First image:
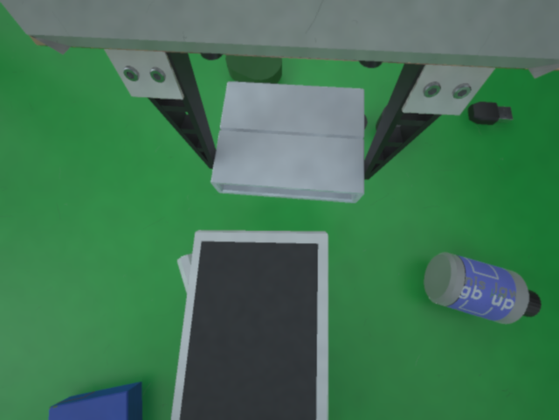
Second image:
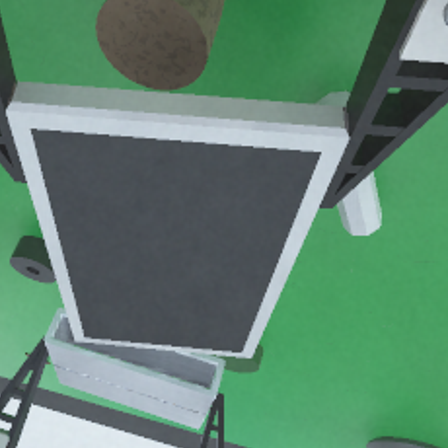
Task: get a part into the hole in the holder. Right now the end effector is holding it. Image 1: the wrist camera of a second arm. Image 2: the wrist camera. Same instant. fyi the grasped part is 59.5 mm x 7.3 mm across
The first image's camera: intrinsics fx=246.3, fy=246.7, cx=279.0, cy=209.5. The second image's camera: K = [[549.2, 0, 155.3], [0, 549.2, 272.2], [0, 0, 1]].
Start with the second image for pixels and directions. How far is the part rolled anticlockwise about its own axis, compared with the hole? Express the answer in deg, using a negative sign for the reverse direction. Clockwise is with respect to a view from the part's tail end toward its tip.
12
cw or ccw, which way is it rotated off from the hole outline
ccw
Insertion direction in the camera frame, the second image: [-0.04, 0.47, 0.88]
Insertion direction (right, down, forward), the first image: [0.09, -0.96, 0.25]
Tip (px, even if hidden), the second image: (163, 340)
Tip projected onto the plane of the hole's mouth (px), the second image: (160, 359)
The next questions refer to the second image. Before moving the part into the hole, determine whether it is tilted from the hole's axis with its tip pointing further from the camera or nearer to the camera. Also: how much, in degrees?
Nearer, 1 degree
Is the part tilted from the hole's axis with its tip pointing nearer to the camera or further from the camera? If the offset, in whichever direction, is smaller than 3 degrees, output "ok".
ok
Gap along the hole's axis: 19.0 mm
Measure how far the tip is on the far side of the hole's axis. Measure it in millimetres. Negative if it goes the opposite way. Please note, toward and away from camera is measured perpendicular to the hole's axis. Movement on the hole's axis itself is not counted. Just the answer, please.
-2.6
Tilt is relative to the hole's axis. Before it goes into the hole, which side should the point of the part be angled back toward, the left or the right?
It should be angled back toward the left.
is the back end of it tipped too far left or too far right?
left
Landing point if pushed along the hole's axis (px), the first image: (264, 191)
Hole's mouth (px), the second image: (134, 350)
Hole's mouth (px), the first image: (286, 193)
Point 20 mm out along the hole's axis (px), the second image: (134, 330)
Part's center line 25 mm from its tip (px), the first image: (255, 291)
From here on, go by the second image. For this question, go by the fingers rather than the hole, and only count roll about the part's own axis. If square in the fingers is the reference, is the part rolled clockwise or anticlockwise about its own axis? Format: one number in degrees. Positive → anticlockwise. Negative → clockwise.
0
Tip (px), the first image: (259, 231)
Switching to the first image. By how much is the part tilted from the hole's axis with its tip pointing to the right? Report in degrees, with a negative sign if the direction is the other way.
-2
